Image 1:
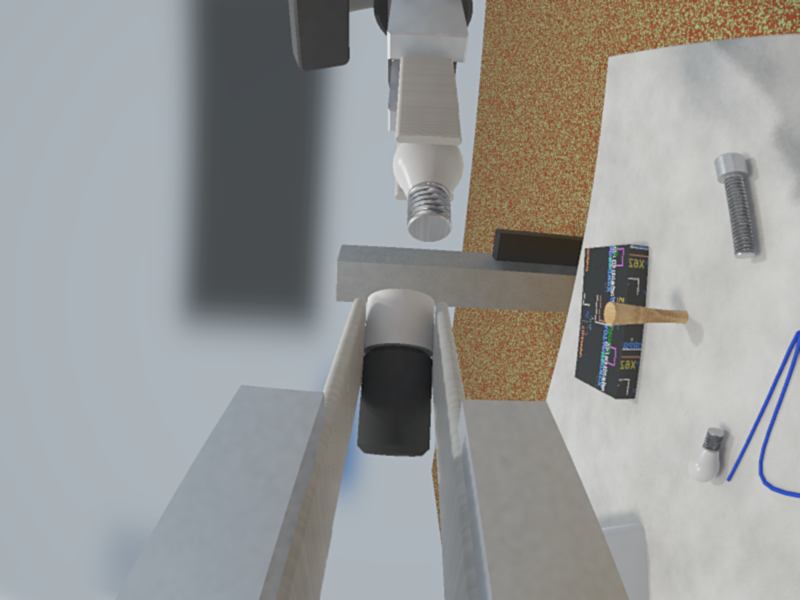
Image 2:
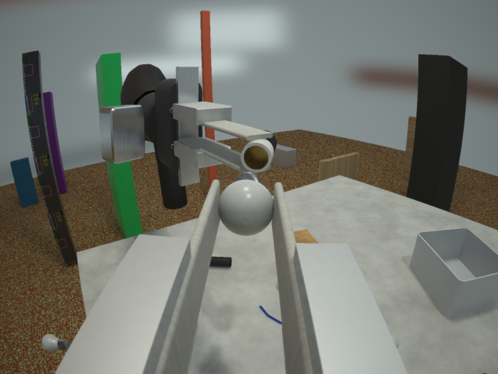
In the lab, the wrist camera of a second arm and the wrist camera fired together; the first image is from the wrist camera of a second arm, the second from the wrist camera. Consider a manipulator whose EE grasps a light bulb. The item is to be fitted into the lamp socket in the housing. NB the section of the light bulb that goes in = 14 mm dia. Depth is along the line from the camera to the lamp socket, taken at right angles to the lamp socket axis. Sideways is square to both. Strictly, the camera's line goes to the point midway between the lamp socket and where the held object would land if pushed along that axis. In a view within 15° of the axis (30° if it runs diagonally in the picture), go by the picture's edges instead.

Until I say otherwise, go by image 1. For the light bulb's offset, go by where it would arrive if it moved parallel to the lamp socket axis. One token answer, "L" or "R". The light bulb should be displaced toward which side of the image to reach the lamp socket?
L
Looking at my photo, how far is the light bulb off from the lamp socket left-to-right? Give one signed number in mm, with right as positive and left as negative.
+7.4 mm
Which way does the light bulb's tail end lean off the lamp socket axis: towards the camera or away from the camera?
away
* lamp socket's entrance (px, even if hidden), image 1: (401, 302)
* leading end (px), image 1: (429, 229)
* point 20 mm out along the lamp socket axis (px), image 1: (404, 241)
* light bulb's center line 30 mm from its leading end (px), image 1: (428, 164)
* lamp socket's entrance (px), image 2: (256, 157)
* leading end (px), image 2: (247, 183)
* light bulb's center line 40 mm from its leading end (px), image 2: (245, 219)
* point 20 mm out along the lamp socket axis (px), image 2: (250, 168)
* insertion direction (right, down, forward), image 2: [0.17, -0.37, 0.91]
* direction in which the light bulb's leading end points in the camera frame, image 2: [0.02, -0.37, 0.93]
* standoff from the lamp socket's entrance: 24.4 mm
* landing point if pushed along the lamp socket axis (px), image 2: (254, 169)
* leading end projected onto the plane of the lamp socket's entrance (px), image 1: (427, 303)
